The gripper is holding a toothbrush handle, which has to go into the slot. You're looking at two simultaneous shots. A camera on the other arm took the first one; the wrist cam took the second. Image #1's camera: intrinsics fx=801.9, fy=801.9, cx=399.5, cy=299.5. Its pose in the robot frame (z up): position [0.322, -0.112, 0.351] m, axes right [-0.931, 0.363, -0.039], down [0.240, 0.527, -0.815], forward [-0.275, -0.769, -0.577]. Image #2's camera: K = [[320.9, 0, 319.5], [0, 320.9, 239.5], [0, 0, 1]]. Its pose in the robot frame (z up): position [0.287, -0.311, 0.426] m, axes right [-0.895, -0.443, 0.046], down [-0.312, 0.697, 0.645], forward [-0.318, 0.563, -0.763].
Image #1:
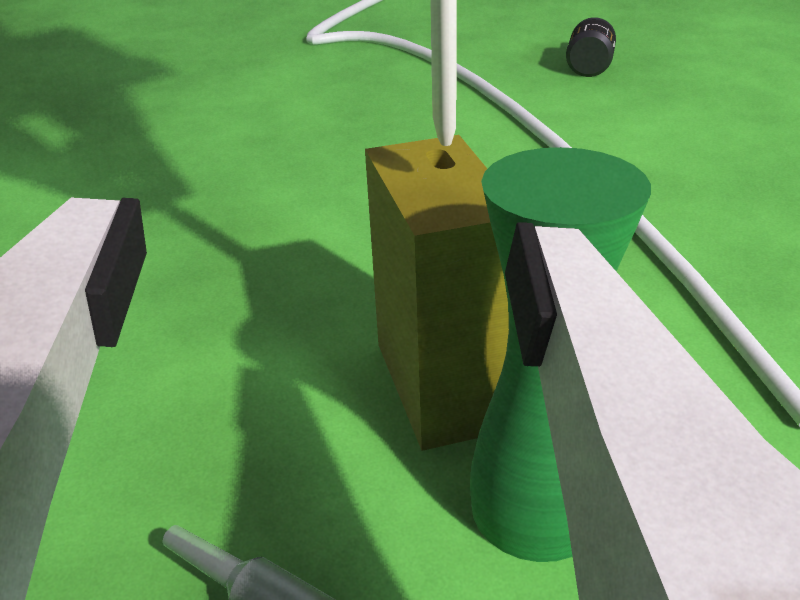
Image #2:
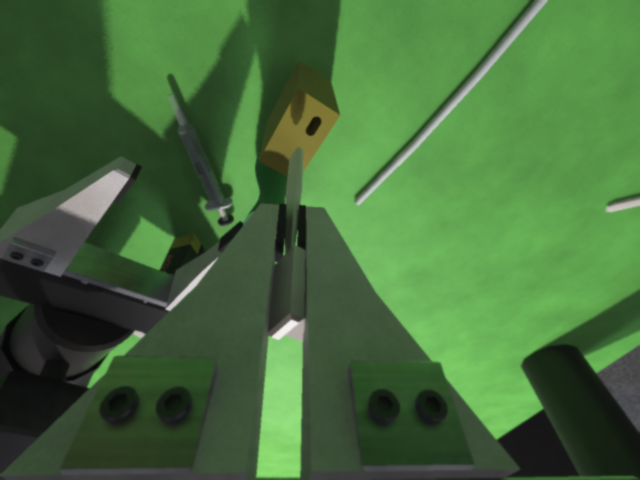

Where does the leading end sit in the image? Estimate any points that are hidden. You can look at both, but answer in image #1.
x=444, y=140
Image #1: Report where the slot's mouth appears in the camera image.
x=440, y=158
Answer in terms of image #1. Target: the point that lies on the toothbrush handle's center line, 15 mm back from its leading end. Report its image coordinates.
x=443, y=67
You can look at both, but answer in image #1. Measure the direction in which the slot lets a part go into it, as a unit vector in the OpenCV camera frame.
[0.04, 0.82, 0.58]
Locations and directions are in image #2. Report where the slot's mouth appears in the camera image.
x=313, y=126
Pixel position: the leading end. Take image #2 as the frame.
x=296, y=151
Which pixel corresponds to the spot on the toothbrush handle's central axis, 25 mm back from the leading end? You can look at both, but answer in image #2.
x=294, y=179
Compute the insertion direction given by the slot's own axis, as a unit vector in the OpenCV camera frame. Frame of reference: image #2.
[-0.05, -0.65, 0.76]
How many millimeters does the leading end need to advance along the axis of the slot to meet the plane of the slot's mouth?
10 mm
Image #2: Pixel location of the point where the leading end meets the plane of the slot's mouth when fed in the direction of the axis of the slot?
x=296, y=143
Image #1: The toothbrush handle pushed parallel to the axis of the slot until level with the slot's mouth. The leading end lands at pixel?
x=444, y=183
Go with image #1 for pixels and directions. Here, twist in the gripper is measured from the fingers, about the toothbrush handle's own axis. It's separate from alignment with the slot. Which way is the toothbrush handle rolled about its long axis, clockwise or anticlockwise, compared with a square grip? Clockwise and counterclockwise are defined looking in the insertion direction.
clockwise
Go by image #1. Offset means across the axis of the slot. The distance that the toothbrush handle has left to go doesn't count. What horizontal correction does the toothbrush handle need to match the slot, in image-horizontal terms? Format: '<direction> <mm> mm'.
left 1 mm
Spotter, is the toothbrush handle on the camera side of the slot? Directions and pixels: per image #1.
Yes
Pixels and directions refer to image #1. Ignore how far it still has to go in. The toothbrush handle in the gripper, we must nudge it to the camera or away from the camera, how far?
Away from the camera, 12 mm.
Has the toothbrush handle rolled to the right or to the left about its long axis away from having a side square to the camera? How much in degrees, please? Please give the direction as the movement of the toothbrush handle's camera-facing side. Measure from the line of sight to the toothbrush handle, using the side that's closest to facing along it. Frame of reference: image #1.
right, 13 degrees
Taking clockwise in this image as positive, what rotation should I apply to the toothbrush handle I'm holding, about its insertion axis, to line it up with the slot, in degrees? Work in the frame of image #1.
-5°
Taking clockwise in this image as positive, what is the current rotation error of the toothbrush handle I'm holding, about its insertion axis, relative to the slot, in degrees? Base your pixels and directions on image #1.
+5°
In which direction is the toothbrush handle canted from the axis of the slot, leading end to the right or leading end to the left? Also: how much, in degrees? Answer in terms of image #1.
0 degrees
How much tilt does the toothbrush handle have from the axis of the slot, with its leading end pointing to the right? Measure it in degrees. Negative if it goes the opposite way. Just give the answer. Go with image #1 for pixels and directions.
0
